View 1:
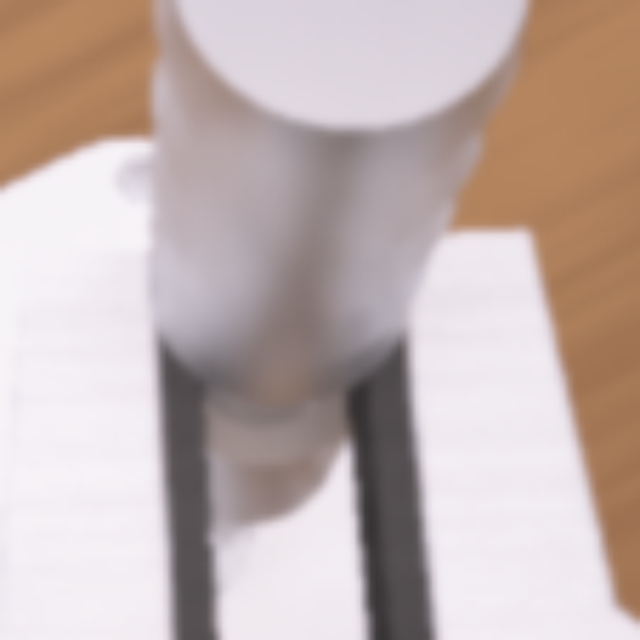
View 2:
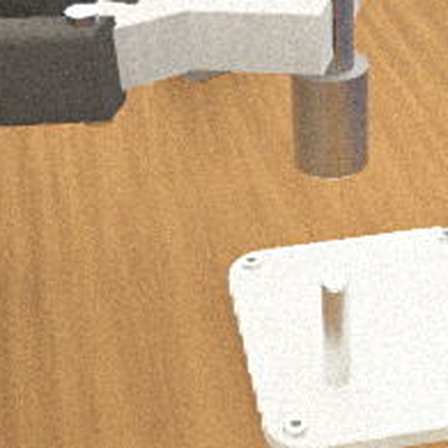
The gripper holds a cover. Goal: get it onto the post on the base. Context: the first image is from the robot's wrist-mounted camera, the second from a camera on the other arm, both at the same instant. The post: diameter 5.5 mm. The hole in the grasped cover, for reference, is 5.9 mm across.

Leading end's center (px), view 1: (243, 432)
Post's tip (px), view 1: (224, 510)
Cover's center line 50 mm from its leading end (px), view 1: (306, 154)
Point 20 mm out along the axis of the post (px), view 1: (237, 450)
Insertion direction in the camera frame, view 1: [0.09, 0.33, 0.94]
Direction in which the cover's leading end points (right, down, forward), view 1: [0.09, 0.33, 0.94]
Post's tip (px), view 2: (335, 280)
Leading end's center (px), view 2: (331, 161)
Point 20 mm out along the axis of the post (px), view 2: (332, 186)
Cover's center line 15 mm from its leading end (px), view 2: (329, 80)
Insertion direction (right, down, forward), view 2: [0.01, 0.80, 0.60]
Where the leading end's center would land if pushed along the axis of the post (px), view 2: (334, 281)
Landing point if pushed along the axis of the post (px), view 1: (225, 510)
